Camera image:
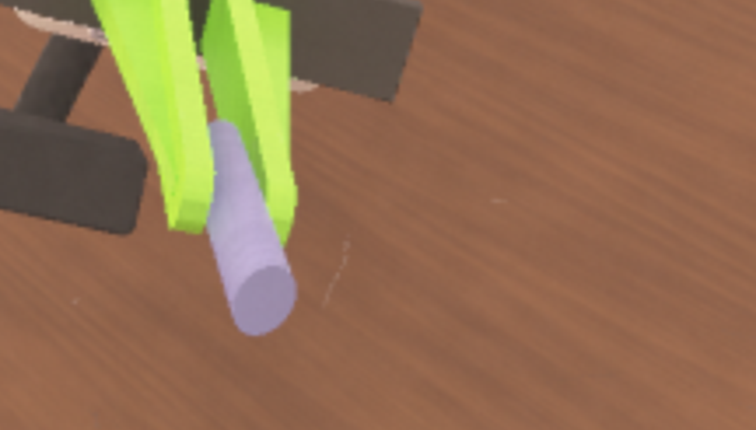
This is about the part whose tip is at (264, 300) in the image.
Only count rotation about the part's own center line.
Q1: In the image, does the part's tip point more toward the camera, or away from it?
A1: toward

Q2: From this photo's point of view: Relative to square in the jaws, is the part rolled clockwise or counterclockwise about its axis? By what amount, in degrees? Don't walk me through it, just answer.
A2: 13 deg clockwise

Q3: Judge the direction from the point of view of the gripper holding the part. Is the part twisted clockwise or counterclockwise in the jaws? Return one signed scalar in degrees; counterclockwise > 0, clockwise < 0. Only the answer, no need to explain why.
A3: +13
